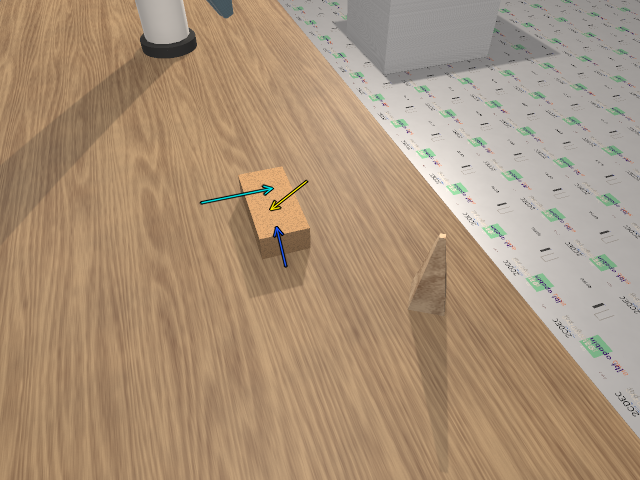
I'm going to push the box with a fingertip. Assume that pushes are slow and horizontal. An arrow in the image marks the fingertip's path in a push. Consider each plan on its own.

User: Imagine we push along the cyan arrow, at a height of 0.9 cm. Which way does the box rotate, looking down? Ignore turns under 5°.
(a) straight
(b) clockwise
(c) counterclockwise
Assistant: b

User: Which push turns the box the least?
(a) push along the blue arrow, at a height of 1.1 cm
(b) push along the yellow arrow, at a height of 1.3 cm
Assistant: (a)
